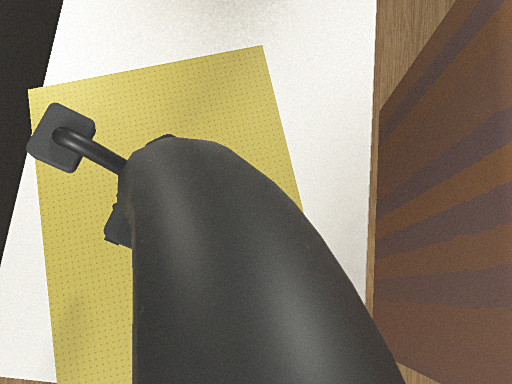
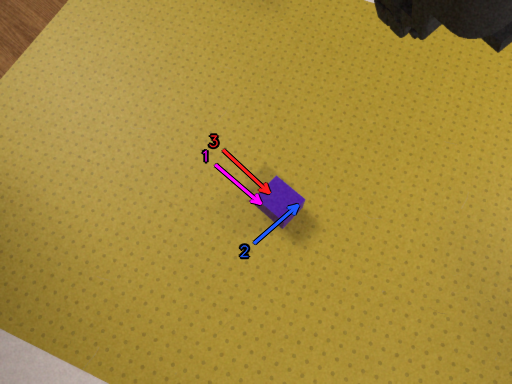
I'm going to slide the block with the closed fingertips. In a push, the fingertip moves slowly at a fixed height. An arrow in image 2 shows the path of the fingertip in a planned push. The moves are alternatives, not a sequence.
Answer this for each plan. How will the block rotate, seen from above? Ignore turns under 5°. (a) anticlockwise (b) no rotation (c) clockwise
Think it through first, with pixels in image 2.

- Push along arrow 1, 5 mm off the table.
Center of mass: (279, 202)
Path: (216, 165) to (260, 203)
Looking along the push, its line passes 9 mm right of the center of mass.
Pushing on the right turns it counterclockwise.
Answer: a

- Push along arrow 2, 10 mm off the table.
Center of mass: (279, 202)
Path: (254, 242) to (297, 205)
Looking along the push, its line passes 11 mm right of the center of mass.
Pushing on the right turns it counterclockwise.
Answer: a
